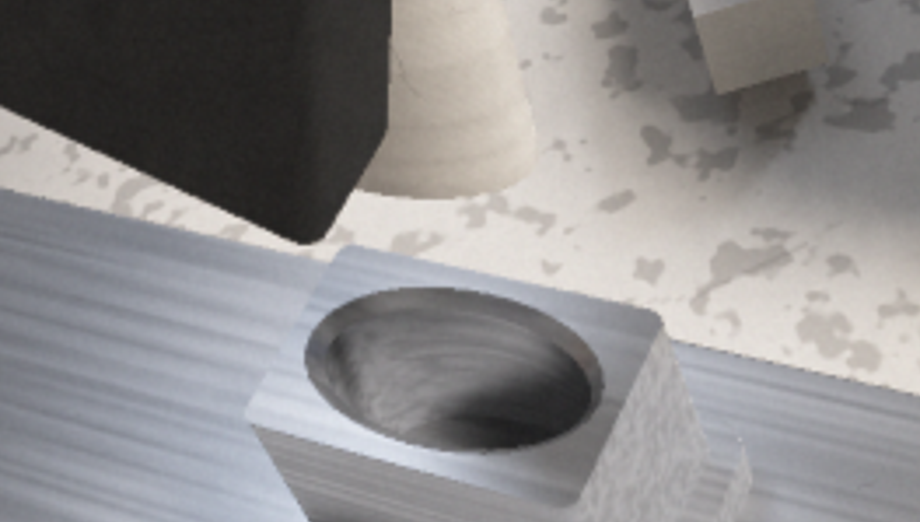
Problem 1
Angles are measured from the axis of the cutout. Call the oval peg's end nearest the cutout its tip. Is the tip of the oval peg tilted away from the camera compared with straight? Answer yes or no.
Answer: no

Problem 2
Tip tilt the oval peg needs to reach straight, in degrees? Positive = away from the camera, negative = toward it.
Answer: +5°

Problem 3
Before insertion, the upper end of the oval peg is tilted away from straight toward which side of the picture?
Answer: Right

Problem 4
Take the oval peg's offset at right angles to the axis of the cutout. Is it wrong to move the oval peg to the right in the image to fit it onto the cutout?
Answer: Yes

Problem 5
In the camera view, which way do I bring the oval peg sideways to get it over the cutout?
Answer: To the left

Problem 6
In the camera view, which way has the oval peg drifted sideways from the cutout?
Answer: To the right

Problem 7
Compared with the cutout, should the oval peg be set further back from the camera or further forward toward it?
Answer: Further forward

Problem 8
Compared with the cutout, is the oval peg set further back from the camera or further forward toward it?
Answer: Further back

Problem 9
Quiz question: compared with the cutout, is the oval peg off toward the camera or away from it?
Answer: Away from it

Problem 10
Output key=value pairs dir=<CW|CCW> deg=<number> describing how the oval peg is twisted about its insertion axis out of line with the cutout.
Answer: dir=CW deg=2
